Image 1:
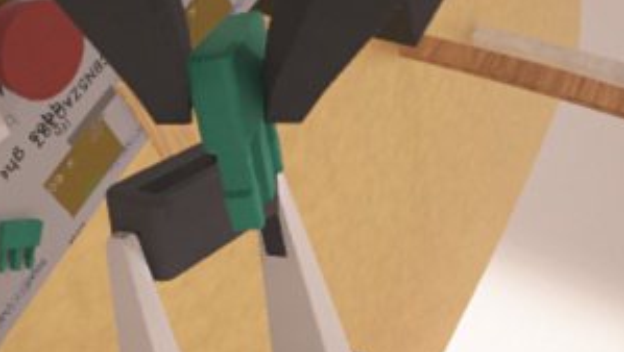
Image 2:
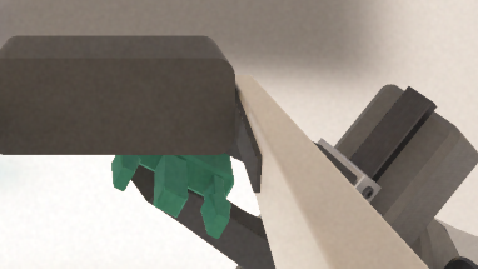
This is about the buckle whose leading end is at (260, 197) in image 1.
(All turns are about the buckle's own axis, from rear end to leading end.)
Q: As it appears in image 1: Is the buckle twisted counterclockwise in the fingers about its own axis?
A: no
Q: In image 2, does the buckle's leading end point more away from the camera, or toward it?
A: toward
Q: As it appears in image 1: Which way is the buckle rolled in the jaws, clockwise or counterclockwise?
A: clockwise
